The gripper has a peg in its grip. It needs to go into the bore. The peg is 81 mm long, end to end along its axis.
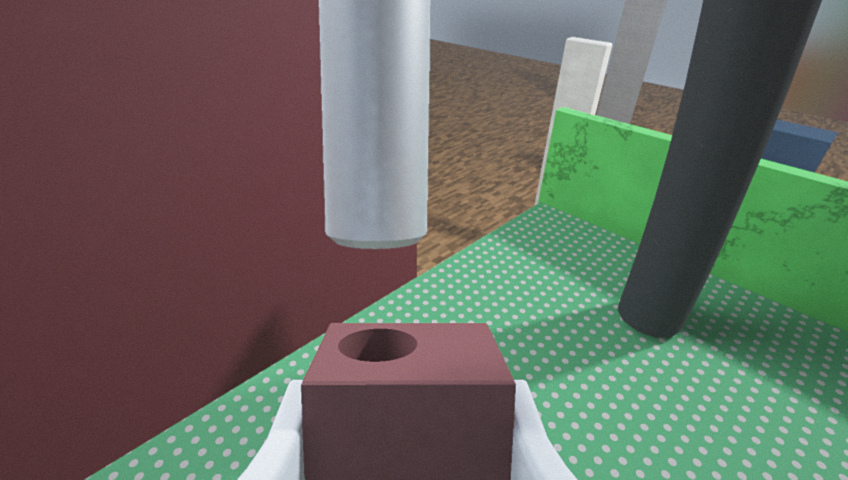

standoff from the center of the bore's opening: 0.0286 m
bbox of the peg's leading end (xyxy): [335, 233, 417, 248]
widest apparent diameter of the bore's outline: 79 px
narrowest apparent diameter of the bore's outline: 33 px
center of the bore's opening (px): (378,343)
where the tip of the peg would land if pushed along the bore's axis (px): (377,389)
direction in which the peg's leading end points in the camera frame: [-0.01, 0.98, 0.18]
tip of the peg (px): (376,240)

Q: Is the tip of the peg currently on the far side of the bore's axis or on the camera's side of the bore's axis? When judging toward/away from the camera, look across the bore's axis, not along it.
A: camera's side

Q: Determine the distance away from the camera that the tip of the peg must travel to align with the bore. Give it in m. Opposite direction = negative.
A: +0.0206
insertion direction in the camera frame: [-0.01, 0.98, 0.18]
